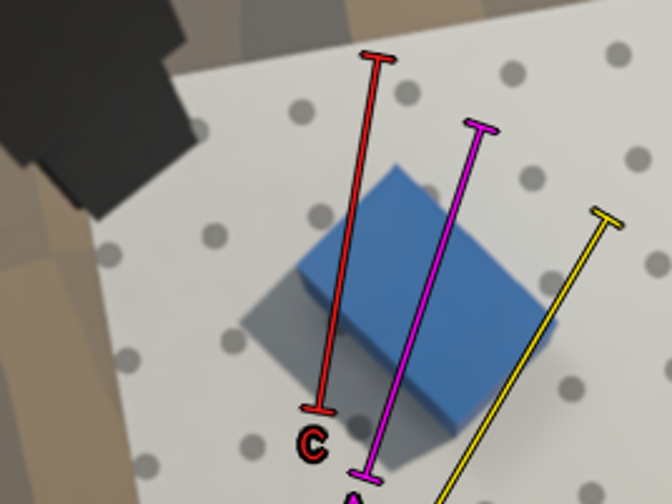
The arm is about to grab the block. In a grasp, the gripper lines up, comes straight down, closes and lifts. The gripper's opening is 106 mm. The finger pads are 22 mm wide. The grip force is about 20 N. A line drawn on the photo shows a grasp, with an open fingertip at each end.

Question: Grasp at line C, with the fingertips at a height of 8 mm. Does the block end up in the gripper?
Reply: No.
